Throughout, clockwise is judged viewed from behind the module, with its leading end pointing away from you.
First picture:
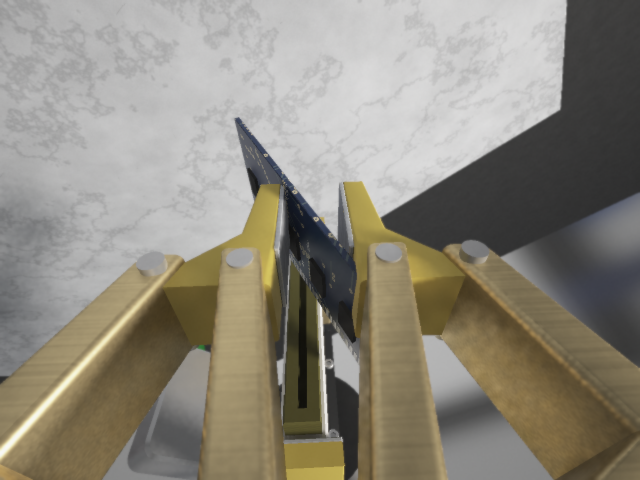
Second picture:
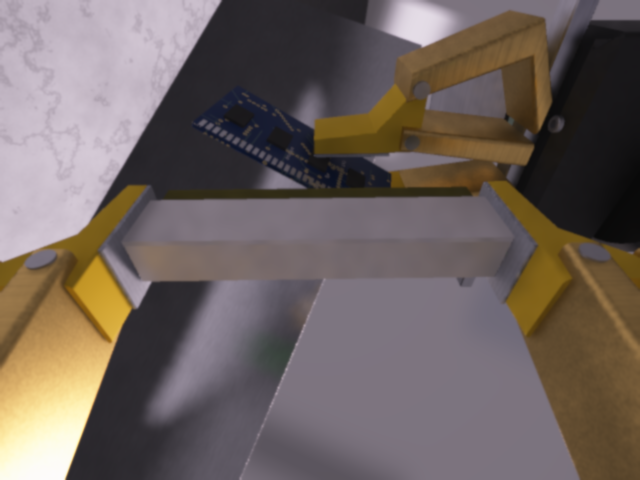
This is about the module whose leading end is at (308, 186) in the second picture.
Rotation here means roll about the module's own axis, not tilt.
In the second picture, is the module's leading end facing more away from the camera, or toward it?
toward
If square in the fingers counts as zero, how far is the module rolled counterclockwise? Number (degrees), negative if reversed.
28
